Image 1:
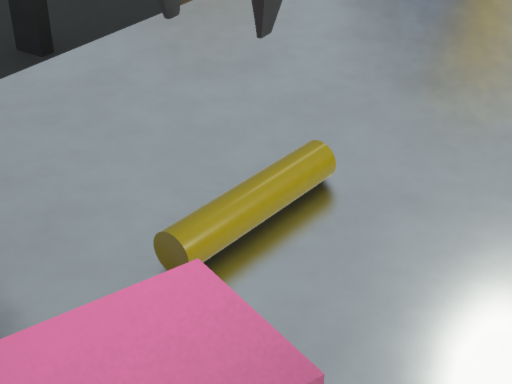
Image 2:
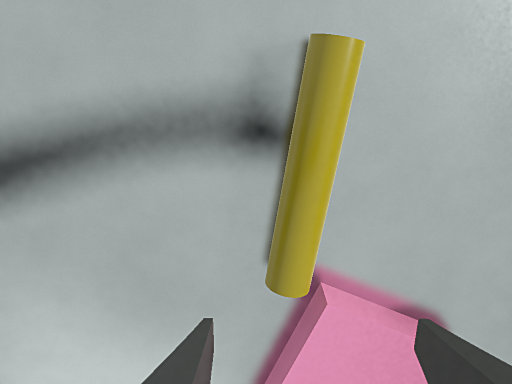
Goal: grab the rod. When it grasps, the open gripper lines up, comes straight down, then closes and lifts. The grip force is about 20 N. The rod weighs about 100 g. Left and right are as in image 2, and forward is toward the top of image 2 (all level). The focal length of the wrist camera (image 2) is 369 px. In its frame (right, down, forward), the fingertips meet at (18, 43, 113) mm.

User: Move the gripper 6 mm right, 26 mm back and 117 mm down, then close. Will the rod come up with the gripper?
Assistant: No.
